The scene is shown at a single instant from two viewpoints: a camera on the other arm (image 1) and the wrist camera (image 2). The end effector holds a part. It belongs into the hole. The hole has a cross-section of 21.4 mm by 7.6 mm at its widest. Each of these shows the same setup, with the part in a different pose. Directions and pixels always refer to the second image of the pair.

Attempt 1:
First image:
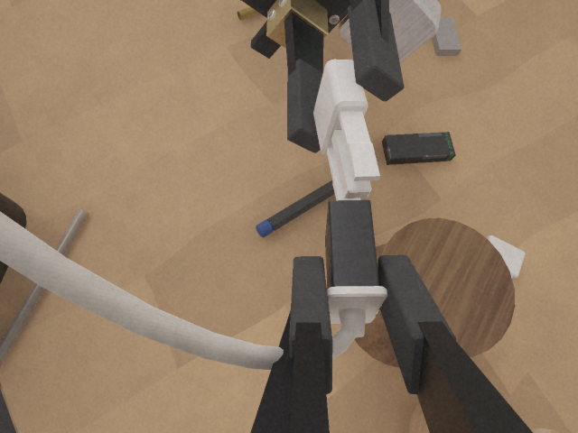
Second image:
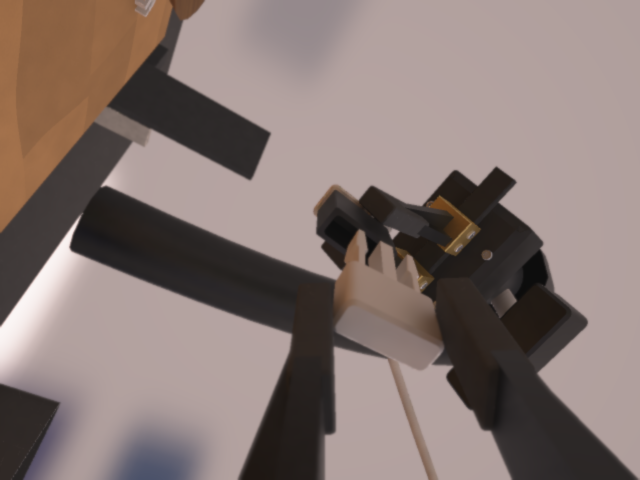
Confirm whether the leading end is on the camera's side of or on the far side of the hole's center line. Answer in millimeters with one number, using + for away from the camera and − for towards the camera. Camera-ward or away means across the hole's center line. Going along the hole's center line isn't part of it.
2.6

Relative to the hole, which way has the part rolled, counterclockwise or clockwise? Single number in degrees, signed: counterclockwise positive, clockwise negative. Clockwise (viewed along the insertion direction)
10

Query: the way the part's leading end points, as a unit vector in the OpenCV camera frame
[0.08, -0.43, 0.90]

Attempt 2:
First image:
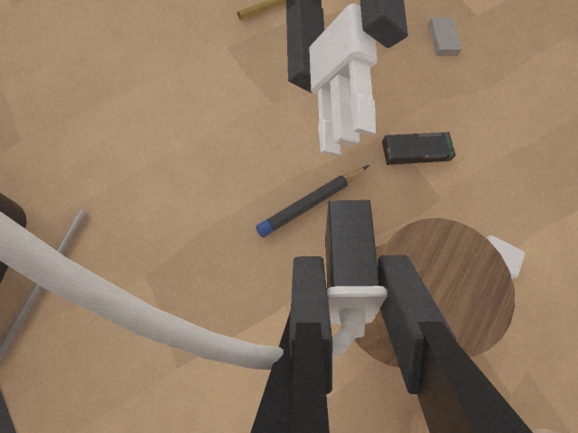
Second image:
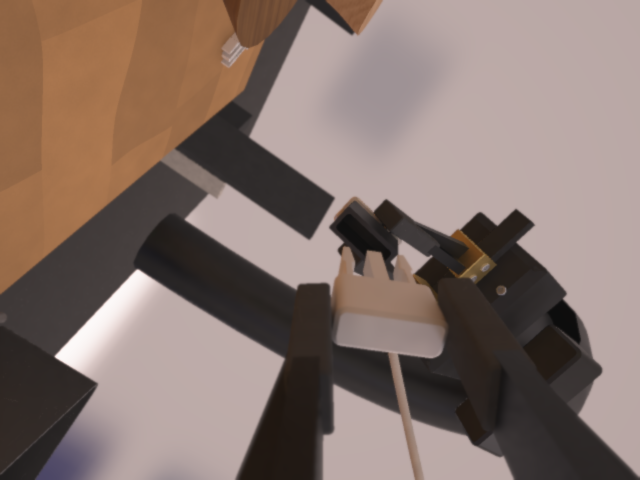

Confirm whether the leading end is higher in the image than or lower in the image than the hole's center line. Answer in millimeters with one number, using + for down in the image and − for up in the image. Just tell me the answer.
1.9

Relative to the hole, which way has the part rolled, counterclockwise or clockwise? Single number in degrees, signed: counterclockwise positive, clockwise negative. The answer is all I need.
33

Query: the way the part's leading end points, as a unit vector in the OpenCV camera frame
[0.02, -0.34, 0.94]

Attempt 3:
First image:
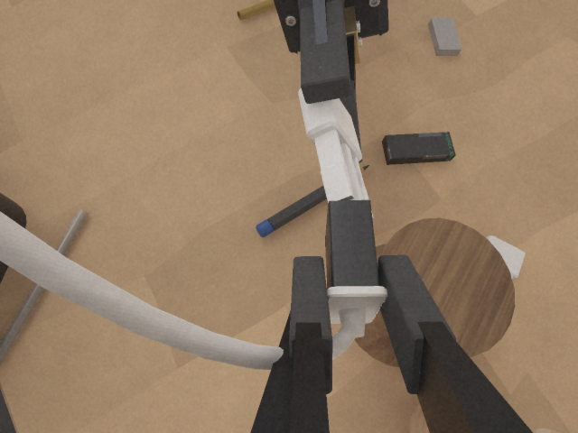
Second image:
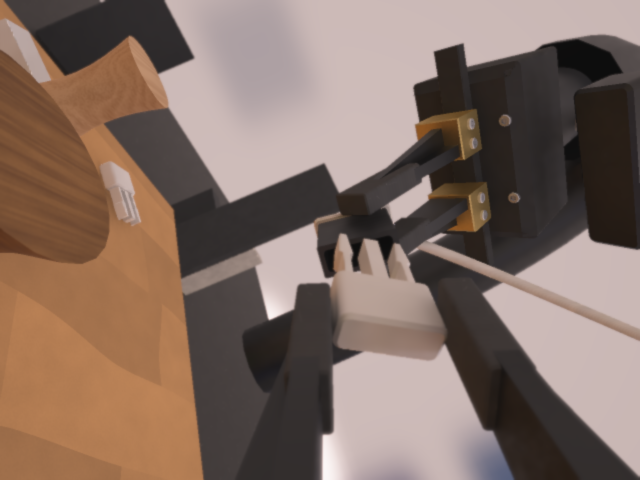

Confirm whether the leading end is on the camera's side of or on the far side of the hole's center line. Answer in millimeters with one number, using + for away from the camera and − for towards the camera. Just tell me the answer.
-1.8

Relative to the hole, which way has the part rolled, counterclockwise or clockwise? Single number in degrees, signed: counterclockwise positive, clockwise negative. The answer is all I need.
-27

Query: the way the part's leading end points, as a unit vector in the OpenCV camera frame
[-0.03, -0.46, 0.88]
